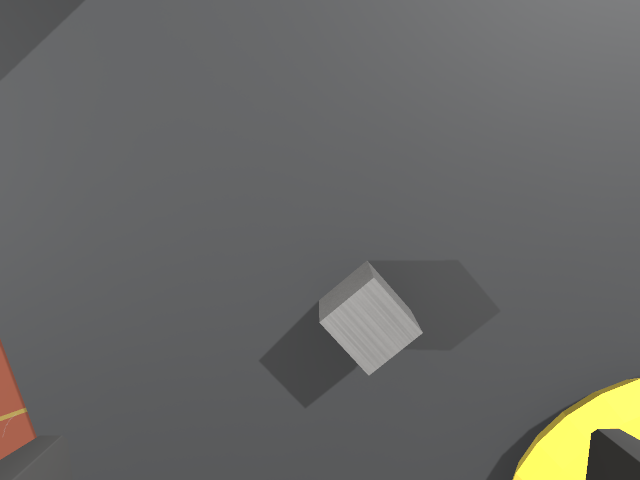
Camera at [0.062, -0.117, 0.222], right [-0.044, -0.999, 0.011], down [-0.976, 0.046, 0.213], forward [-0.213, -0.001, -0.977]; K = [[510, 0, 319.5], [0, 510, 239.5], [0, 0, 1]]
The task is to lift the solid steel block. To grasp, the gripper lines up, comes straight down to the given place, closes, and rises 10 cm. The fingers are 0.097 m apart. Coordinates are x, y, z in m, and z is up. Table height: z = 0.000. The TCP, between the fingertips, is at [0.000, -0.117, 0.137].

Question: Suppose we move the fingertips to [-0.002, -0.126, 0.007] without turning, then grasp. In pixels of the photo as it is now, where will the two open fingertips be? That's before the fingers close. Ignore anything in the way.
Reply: [231, 276] and [452, 274]

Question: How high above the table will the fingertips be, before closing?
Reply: 0.007 m

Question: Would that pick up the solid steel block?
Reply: No
